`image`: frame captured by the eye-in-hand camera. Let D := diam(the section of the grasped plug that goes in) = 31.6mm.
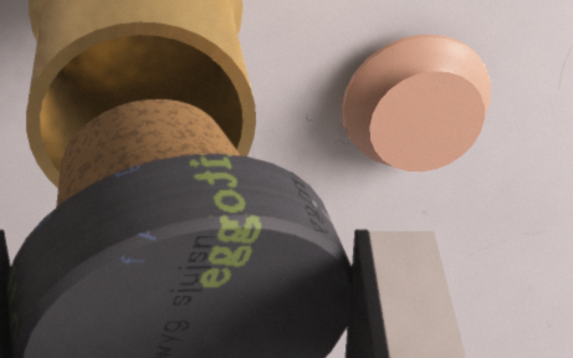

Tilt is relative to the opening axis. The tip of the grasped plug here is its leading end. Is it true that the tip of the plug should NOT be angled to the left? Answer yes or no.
yes

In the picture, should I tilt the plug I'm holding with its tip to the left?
No

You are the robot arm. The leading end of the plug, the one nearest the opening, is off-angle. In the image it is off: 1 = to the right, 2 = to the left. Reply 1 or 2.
2

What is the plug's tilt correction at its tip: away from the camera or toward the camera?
The tip needs 11° away from the camera.
